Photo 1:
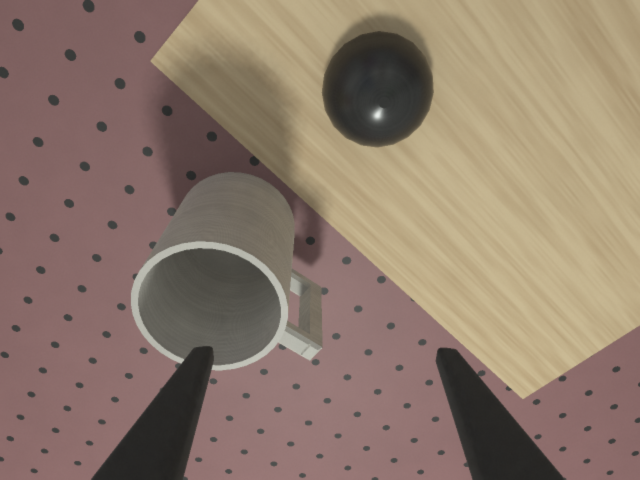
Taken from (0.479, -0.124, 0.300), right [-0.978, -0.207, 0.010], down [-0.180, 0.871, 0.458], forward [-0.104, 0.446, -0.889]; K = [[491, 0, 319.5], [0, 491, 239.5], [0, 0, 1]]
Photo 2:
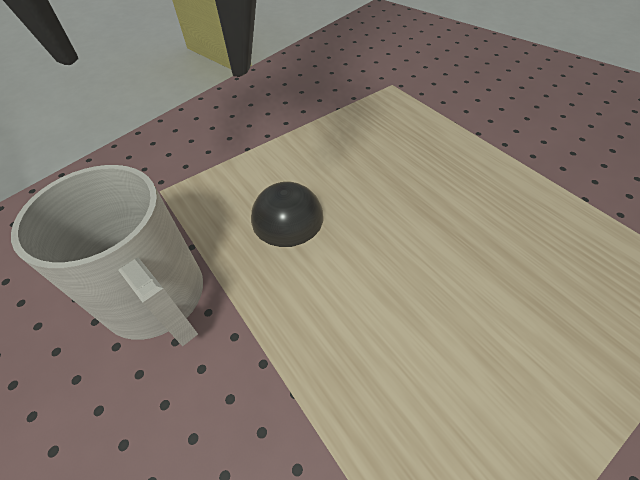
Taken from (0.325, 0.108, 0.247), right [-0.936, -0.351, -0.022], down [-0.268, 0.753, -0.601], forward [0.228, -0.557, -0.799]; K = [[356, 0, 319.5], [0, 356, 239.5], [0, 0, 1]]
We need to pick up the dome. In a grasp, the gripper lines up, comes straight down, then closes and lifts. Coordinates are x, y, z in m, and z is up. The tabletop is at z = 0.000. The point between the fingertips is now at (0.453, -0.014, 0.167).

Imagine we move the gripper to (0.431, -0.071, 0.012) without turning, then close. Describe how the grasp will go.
It's held firmly, and lifts cleanly.

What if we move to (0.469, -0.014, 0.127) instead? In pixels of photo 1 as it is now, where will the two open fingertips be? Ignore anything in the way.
(192, 283) and (378, 285)

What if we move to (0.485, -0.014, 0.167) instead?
(117, 339) and (345, 340)

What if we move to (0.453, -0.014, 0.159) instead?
(217, 339) and (431, 340)

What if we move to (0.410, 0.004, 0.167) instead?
(324, 408) and (531, 409)

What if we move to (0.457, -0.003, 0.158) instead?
(203, 358) and (410, 359)

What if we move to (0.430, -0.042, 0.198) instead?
(290, 363) and (575, 365)

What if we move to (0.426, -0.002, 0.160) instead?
(286, 377) and (491, 378)
